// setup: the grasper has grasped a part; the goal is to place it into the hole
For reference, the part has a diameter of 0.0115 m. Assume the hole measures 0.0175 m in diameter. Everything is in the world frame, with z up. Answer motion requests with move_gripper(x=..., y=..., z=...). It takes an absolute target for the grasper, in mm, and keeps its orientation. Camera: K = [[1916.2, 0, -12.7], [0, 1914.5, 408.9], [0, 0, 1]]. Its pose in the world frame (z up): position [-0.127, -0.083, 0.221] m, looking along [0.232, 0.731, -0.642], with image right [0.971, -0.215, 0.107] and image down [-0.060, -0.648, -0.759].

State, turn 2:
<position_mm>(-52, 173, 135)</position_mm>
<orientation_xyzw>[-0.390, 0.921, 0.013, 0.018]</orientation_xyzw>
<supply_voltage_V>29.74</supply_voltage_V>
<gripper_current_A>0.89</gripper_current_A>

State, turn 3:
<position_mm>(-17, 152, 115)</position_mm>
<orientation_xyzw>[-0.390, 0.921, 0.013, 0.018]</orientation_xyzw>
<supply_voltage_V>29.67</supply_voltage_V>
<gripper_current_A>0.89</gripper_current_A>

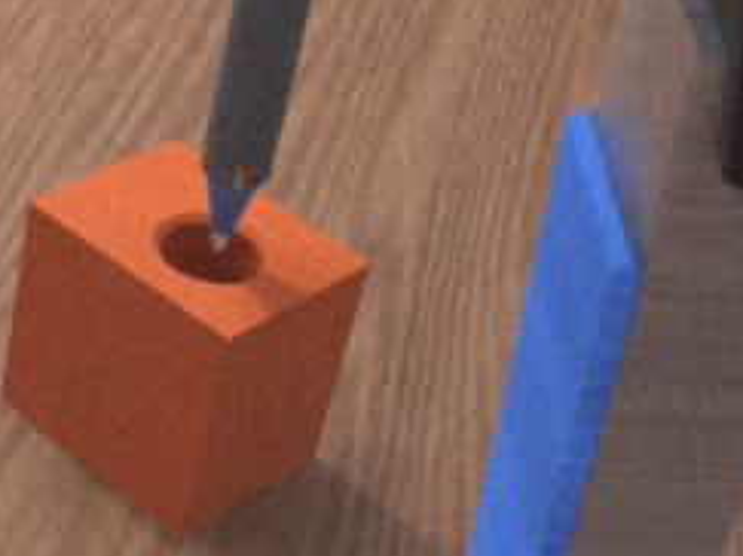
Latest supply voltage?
29.67 V
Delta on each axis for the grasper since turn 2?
(35, -21, -20)
